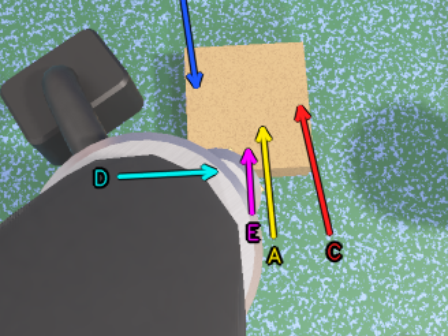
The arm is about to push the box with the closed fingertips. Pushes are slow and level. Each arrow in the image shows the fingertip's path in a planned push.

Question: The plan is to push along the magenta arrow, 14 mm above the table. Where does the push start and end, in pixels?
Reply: From [252, 213] to [248, 151]

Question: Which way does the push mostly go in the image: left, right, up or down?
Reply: up

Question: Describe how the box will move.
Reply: It slides along with almost no turn.
